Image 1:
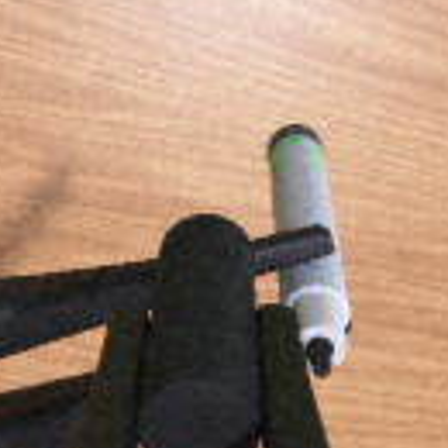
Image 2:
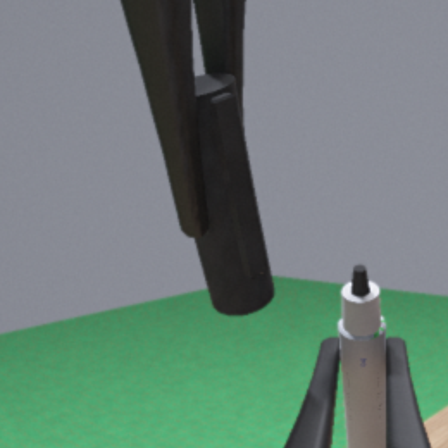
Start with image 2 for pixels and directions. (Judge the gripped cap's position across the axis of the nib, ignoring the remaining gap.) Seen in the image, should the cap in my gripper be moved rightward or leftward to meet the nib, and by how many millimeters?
Rightward, 28 mm
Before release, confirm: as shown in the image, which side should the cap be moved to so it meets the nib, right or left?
Right
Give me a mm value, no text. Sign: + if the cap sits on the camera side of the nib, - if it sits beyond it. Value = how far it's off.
9
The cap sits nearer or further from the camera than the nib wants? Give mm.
Nearer, 9 mm.
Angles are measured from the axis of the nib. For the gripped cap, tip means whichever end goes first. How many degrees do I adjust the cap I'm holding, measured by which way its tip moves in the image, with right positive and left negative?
-3°
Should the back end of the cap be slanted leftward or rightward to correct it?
It should be slanted rightward.
